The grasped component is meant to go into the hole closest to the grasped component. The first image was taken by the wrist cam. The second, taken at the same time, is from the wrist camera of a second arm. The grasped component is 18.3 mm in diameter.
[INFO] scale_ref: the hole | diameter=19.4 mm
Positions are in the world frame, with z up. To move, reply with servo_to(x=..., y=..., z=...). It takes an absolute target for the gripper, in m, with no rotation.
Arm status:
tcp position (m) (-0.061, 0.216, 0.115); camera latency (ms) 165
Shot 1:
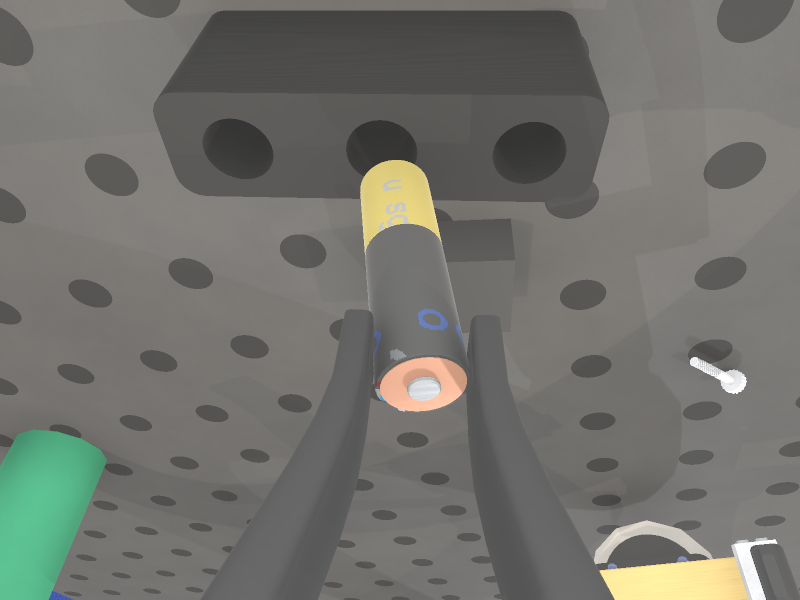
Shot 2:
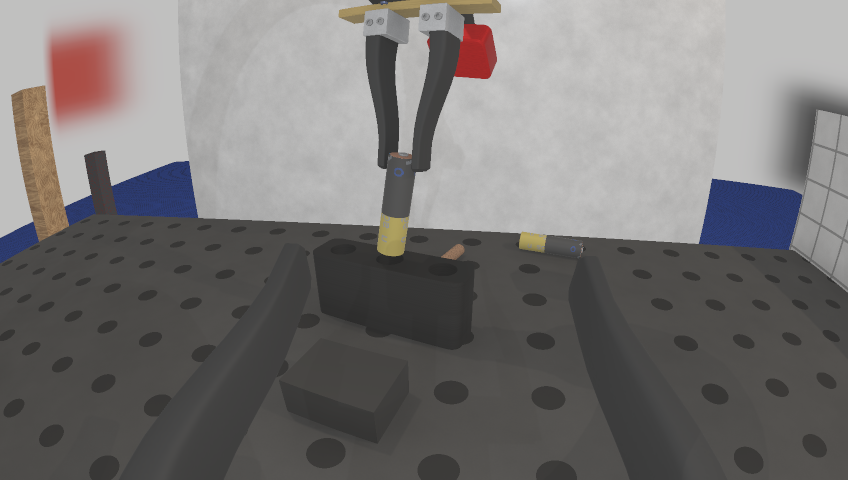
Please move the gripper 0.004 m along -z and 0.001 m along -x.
servo_to(x=-0.062, y=0.216, z=0.111)
